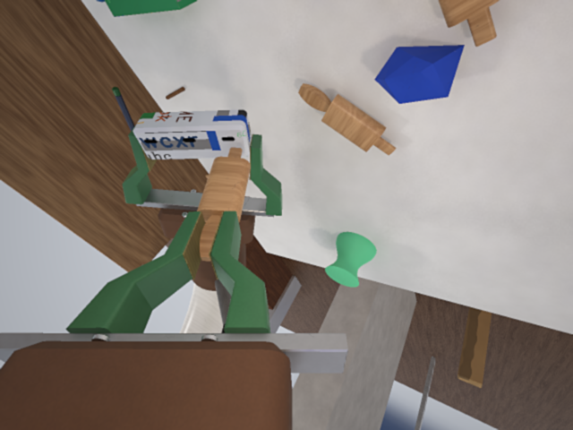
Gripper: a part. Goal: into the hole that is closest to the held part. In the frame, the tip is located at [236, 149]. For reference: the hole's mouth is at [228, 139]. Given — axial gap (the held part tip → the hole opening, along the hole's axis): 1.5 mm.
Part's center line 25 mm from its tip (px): [229, 175]
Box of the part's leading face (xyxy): [230, 147, 242, 151]
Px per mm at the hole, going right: 1.6
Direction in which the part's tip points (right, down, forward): [0.06, -0.80, 0.60]
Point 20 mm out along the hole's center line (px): [223, 159]
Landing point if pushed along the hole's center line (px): [236, 147]
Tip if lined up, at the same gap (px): [227, 140]
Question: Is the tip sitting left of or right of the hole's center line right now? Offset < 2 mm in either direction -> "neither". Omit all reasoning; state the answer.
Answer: Right
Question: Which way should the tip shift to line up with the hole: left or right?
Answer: Left
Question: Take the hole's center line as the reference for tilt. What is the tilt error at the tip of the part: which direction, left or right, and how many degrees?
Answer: Right, 3°
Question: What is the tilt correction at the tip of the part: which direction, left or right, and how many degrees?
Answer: Left, 3°
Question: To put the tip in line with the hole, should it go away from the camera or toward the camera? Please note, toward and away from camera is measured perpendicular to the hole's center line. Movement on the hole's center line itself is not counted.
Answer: Toward
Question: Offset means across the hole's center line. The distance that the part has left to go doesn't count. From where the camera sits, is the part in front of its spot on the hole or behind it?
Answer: behind
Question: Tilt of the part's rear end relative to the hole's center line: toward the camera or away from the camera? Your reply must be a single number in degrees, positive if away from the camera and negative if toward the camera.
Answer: 1
